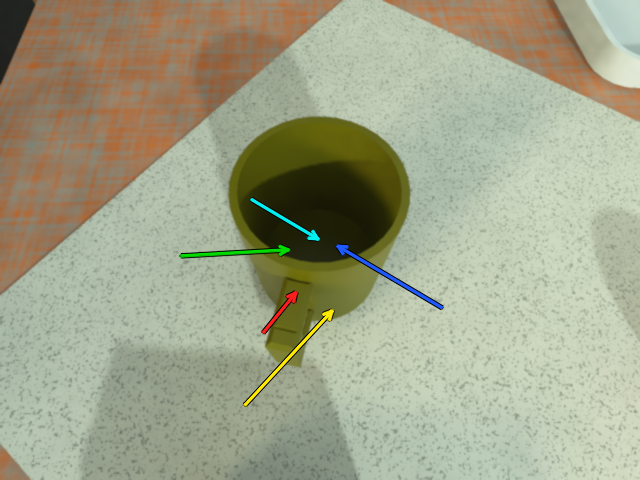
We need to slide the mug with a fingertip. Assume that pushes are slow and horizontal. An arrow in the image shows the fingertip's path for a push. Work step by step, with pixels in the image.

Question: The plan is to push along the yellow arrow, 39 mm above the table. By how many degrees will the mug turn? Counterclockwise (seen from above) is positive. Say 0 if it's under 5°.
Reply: Center of mass: [315, 246]
Path: [245, 404] to [331, 311]
Looking along the push, its line passes 29 mm right of the center of mass.
Pushing on the right turns it counterclockwise.
Answer: 17
